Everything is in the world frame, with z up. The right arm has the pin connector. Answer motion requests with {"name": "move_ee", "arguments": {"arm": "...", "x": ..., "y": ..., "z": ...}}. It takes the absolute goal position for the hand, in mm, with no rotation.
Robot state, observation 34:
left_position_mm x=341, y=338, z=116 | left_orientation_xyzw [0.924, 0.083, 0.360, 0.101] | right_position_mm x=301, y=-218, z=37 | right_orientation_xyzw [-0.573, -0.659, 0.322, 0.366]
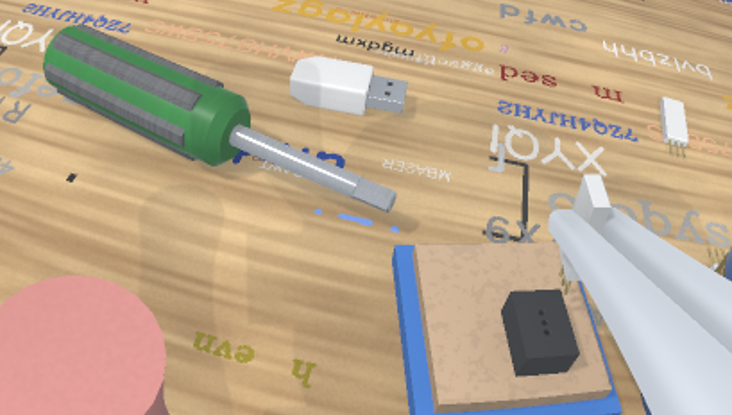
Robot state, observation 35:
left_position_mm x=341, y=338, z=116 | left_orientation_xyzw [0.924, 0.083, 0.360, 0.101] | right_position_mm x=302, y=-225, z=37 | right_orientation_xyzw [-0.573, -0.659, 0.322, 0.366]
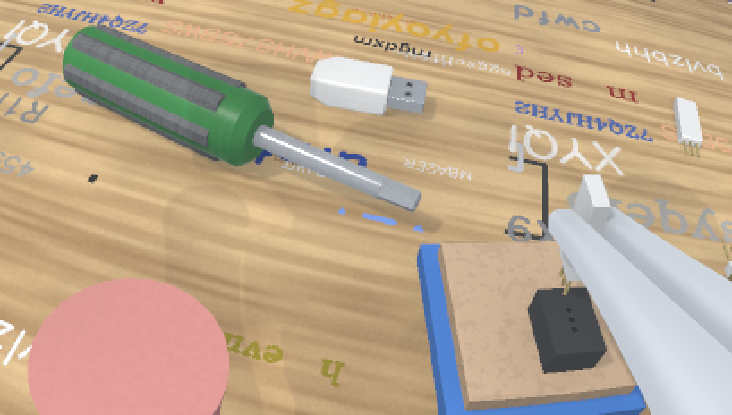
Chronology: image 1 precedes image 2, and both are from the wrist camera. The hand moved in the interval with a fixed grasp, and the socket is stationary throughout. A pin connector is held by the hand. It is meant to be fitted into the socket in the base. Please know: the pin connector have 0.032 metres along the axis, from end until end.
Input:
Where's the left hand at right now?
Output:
x=341, y=338, z=116
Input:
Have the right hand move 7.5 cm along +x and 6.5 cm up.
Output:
{"name": "move_ee", "arguments": {"arm": "right", "x": 377, "y": -225, "z": 102}}
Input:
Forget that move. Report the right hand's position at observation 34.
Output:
x=301, y=-218, z=37
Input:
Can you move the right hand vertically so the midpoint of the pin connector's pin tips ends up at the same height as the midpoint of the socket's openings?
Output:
{"name": "move_ee", "arguments": {"arm": "right", "x": 302, "y": -225, "z": 37}}
